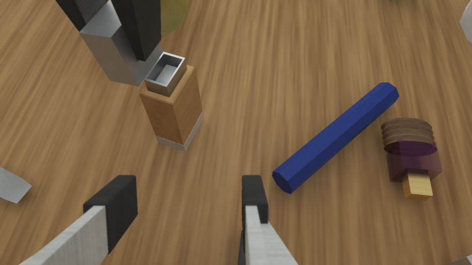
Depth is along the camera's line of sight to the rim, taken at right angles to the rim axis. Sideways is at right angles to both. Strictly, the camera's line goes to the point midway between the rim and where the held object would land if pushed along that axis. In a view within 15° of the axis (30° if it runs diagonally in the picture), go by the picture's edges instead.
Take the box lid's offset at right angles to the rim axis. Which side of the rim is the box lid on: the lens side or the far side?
the far side

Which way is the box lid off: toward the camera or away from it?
Away from the camera, 4.6 mm.

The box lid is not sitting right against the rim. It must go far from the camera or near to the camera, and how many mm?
Near to the camera, by 4.6 mm.

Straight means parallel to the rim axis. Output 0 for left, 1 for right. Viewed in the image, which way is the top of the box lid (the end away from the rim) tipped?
0

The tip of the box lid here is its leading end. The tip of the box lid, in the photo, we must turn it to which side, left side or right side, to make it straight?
left

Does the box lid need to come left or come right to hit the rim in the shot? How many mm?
Right, 11.9 mm

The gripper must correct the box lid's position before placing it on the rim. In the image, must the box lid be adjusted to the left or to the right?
To the right

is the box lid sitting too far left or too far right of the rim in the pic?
too far left

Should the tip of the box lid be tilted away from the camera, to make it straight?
Yes

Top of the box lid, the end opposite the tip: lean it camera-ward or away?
Camera-ward

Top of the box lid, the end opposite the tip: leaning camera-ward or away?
Away
